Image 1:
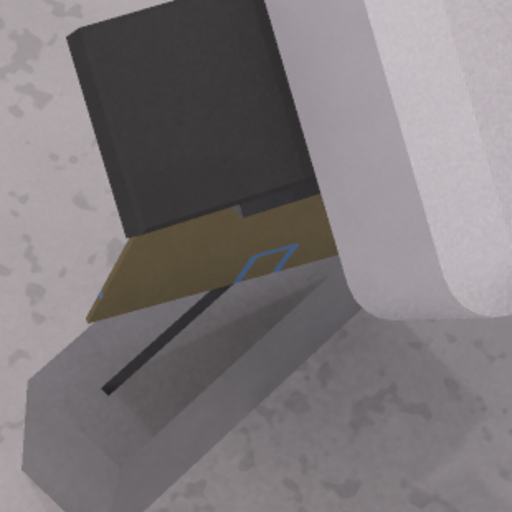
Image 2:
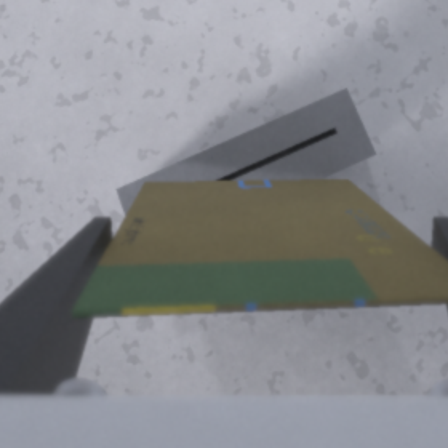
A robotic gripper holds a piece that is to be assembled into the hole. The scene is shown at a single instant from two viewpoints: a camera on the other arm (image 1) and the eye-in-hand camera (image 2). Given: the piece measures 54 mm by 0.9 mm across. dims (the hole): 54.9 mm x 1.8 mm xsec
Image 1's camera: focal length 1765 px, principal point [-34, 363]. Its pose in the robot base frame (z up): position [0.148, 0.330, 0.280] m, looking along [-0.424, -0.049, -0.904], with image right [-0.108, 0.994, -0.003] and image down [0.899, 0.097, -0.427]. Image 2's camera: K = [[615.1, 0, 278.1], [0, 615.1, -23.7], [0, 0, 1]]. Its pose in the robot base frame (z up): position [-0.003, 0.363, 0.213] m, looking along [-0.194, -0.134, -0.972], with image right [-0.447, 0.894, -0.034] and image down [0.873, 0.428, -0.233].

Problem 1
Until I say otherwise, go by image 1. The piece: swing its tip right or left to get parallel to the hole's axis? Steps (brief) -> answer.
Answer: Tip at [246, 277]
20 mm back along its center line: [289, 217]
If it were straight, that would be at [266, 211]
The difference has a component of 24.0 px right
At about 7.09 px/mm, that's 24.0 / 7.09 = 3.4 mm
Its tail end leans asin(3.4 / 20) = 10° that way, so its tip points left
Answer: Right
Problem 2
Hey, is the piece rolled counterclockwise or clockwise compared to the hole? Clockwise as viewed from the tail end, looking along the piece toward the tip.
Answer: Clockwise
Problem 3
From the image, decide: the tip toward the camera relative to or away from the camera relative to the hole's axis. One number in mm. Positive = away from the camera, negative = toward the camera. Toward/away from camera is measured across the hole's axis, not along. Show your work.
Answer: Tip at [246, 277], hole at [228, 281]
Gap along the axis ≈ 4.9 mm
Pushed straight in, it lands at [242, 292]
Its miss has a component of 6.8 px toward the camera
Scale that way ≈ 5.65 px/mm
Offset = 6.8 / 5.65 = 1.2 mm
Answer: -1.2
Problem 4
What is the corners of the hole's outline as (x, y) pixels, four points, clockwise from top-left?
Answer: [103, 386], [338, 176], [346, 182], [111, 393]
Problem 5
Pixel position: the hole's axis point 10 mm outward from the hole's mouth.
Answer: [236, 250]
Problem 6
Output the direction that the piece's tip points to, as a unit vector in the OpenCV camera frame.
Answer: [-0.16, 0.39, 0.91]
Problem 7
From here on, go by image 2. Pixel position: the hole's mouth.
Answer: [245, 170]
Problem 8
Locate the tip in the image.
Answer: [248, 182]
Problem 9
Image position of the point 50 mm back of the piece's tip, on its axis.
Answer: [264, 232]
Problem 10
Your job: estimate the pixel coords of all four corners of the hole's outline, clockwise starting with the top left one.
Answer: [152, 207], [333, 128], [335, 134], [155, 214]
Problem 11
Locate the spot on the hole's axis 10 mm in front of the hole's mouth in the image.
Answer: [241, 173]
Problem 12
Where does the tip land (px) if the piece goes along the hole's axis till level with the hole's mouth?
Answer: [249, 180]
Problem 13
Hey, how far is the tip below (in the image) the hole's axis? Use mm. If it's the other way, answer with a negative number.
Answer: 2.5
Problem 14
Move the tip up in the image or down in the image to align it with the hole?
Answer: Up
